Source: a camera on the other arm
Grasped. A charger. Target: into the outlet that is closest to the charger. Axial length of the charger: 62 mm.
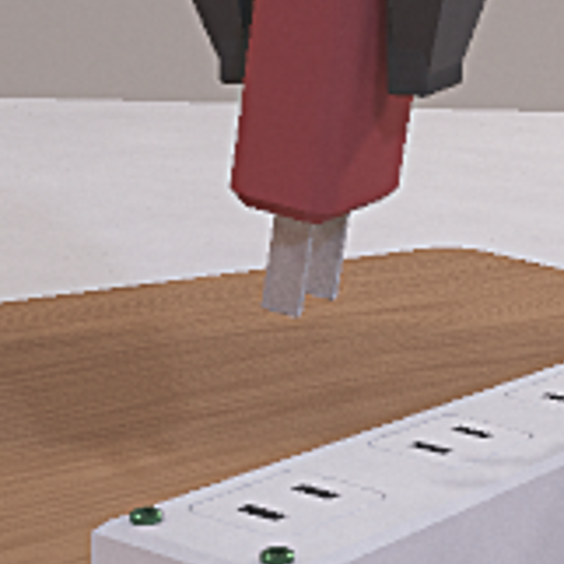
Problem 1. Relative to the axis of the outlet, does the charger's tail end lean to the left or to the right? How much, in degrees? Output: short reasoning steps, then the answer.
Bottom at (299, 304)
30 mm back along its center line: (326, 123)
If it were straight, that would be at (305, 118)
The difference has a component of 21.7 px to the right
At about 6.52 px/mm, that's 21.7 / 6.52 = 3.3 mm
Its tail end leans asin(3.3 / 30) = 6° that way, so its bottom points to the left
Final answer: right, 6 degrees
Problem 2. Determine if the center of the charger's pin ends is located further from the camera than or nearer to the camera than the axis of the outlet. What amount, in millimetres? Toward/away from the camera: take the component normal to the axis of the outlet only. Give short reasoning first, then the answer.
Bottom at (299, 304), outlet at (289, 502)
Gap along the axis ≈ 29.8 mm
Pushed straight in, it lands at (294, 481)
Its miss has a component of 20.3 px further from the camera
Scale that way ≈ 2.07 px/mm
Offset = 20.3 / 2.07 = 9.8 mm
Final answer: further, 9.8 mm
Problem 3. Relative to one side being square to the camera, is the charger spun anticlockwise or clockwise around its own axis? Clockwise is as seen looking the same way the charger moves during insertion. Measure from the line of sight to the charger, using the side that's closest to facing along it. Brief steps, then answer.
Across its bottom, its midline runs from (281, 299) to (317, 309)
Square to the camera, that would run from (279, 301) to (319, 307)
So it's rolled about 24° clockwise
Final answer: clockwise
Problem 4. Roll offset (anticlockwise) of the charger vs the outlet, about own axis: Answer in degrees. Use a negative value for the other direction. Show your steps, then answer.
Across its bottom, its midline runs from (281, 299) to (317, 309)
Matched to the outlet, that would run from (284, 298) to (314, 310)
So it's rolled about 15° anticlockwise
Final answer: 15
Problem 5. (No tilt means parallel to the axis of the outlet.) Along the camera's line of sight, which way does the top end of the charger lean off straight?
Toward the camera
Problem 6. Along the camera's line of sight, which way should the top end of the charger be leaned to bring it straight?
Away from the camera
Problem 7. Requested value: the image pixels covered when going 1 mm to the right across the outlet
6.5
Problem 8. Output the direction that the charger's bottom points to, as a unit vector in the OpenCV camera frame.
[-0.19, 0.95, 0.25]
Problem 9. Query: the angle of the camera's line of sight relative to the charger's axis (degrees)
72 degrees
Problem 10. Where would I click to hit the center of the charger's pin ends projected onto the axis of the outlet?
(294, 318)
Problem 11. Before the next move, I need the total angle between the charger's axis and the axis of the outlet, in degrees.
8 degrees
